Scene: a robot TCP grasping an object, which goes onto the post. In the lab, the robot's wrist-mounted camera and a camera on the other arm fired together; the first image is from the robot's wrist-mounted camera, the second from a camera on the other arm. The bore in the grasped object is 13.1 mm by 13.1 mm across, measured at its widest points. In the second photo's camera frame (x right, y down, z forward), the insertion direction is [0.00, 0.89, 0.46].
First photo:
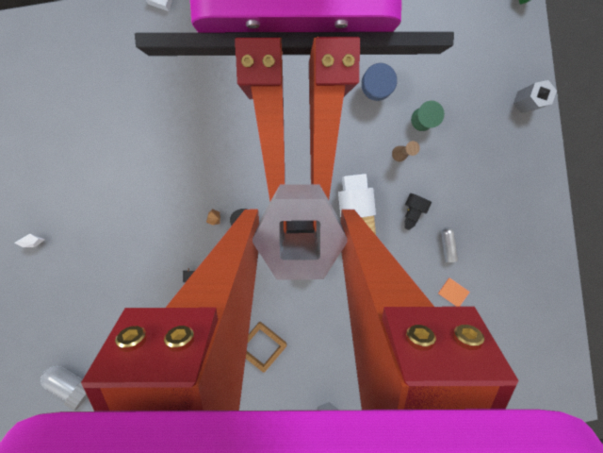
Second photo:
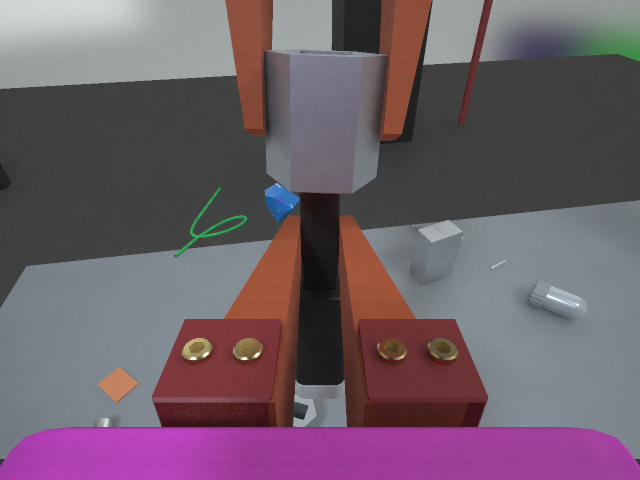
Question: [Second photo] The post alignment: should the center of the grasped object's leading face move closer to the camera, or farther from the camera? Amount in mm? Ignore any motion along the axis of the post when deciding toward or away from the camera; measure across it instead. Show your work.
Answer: The second photo: leading end at (321, 176), post at (320, 179)
The first photo: leading end at (299, 217), post at (300, 245)
Let g be the gap along the axis, d the offset away from the second photo's camera, and s the offset to the right in the second photo
s ≈ 0.5 mm
In the second photo it looks 1.0 mm out along the axis: 0.95 g + 0.32 d = 1.0
In the first photo it looks -11.1 mm out along the axis: 0.32 g + 0.94 d - 0.09 s = -11.1
Solving: g = 5.7 mm, d = -13.7 mm
Answer: 13.7 mm farther
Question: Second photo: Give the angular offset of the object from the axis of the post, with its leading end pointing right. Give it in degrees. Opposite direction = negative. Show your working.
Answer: Leading end at (321, 176)
30 mm back along its center line: (325, 59)
If it were straight, that would be at (321, 59)
The difference has a component of 4.0 px right
At about 4.04 px/mm, that's 4.0 / 4.04 = 1.0 mm
Its rear end leans asin(1.0 / 30) = 2° that way, so its leading end points left
Answer: -2
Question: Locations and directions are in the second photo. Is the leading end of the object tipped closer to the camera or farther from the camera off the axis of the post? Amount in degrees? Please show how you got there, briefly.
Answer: If it were straight, the object would be seen about 72° from end-on
It's seen about 71° from end-on
Its rear end leans 72 - 71 = 1° closer to the camera, so its leading end points farther from the camera
Answer: 1° farther
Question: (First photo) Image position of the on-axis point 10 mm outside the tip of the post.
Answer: (301, 253)
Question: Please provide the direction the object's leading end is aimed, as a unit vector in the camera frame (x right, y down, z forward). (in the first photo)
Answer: [0.00, -0.25, 0.97]
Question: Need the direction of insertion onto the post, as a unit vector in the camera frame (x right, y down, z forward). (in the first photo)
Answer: [-0.04, -0.27, 0.96]
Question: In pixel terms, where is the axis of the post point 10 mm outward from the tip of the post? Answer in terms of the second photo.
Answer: (320, 148)
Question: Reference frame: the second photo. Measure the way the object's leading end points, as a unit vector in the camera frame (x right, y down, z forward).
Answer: [-0.03, 0.88, 0.47]
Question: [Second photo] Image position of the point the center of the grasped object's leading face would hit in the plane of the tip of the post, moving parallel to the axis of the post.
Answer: (321, 194)
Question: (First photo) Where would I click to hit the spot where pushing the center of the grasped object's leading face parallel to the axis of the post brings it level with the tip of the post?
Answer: (299, 214)
